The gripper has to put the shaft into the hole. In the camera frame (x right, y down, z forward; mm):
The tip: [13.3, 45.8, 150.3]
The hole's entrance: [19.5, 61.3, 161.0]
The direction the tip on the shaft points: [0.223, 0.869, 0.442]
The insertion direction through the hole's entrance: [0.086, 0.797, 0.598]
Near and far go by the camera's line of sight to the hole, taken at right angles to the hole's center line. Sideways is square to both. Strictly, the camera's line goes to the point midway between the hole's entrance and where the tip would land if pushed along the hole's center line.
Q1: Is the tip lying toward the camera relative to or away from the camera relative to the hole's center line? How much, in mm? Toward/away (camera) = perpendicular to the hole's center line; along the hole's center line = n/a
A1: 0 mm
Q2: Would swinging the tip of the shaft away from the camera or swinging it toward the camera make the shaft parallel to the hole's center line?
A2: Away
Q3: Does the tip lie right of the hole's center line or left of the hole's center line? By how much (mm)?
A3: Left, 5 mm
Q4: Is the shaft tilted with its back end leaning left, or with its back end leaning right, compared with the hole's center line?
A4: Left
